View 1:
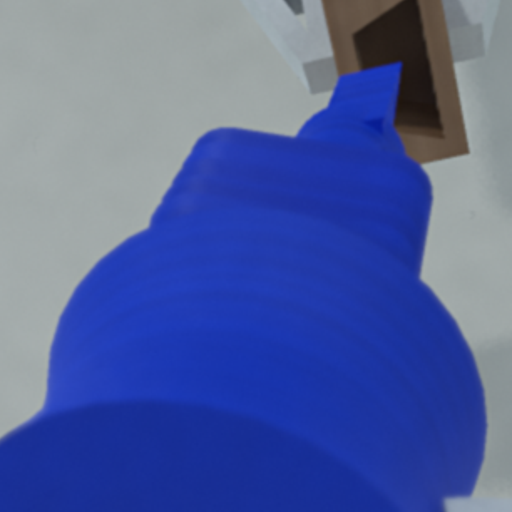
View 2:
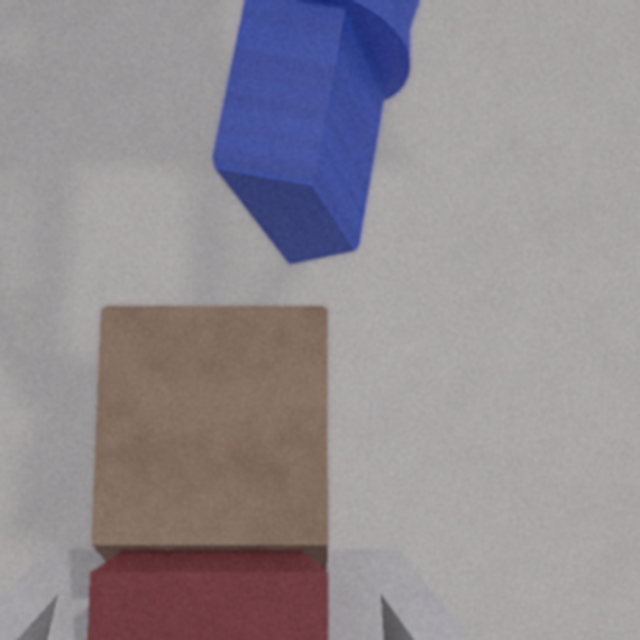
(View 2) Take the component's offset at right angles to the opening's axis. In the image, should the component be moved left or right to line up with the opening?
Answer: Left
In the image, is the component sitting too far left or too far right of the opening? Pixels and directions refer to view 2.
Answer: Right
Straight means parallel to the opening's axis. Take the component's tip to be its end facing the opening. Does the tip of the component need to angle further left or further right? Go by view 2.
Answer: Further right
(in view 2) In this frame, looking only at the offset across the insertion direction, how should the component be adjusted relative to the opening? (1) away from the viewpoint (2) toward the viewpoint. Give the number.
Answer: 2
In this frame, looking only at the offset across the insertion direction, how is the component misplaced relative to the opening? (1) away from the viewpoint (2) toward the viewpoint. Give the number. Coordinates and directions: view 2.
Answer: 1
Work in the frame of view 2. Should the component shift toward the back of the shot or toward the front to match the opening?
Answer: Toward the front
